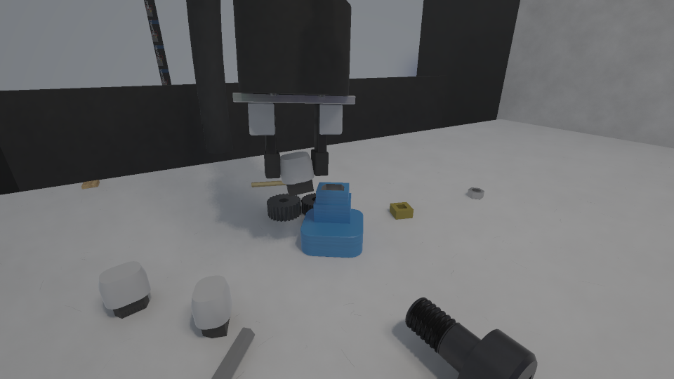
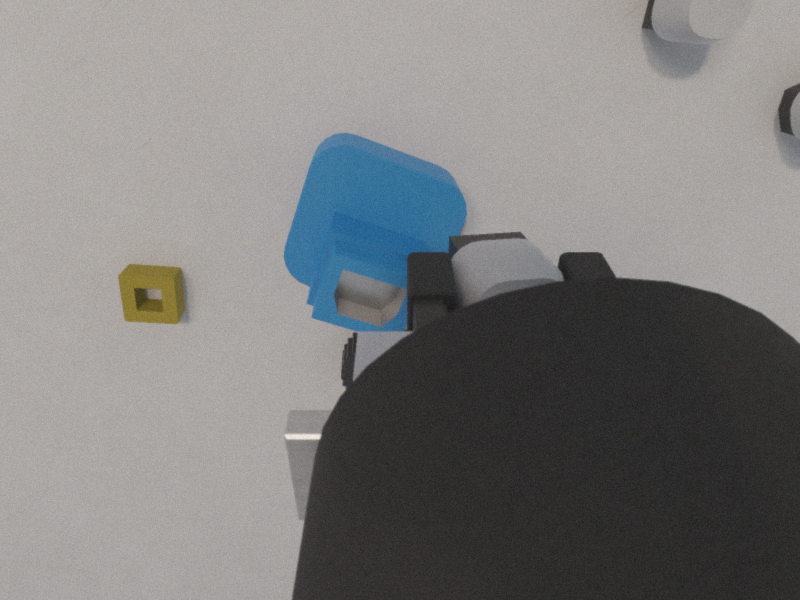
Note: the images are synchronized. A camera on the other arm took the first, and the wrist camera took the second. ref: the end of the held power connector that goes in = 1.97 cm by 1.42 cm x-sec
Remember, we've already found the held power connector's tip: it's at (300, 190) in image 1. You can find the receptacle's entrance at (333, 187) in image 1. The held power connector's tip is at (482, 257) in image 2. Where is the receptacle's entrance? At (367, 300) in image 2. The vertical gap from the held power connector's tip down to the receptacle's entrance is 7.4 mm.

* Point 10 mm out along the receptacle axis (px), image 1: (333, 176)
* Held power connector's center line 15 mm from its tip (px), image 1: (297, 173)
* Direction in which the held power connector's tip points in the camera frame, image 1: [0.11, 0.92, 0.38]
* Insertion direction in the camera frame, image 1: [0.00, 0.92, 0.38]
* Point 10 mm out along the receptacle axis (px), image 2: (367, 317)
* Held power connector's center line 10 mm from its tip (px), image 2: (494, 274)
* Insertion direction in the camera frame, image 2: [-0.06, -0.47, 0.88]
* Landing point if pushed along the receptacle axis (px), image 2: (477, 247)
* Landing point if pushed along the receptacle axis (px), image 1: (300, 199)

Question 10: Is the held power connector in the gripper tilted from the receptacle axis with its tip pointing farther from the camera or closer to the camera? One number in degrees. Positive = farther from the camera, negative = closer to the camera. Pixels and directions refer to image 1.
-0.7

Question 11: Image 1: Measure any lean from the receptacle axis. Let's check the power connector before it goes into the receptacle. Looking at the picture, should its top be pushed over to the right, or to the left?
Right

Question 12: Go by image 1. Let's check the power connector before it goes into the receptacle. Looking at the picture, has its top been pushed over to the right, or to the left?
Left

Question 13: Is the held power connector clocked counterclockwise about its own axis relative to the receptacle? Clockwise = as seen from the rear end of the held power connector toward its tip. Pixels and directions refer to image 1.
Yes

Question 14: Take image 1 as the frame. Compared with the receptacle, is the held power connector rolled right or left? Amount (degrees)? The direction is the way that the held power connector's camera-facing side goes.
20.9 deg right

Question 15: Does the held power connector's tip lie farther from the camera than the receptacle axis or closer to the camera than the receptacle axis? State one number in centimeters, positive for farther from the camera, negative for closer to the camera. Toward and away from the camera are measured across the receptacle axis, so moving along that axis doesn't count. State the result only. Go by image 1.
-2.25

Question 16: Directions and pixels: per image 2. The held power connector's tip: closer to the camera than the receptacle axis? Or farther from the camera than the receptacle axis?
Closer

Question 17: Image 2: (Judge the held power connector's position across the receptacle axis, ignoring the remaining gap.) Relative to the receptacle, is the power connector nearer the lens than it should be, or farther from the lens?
Nearer
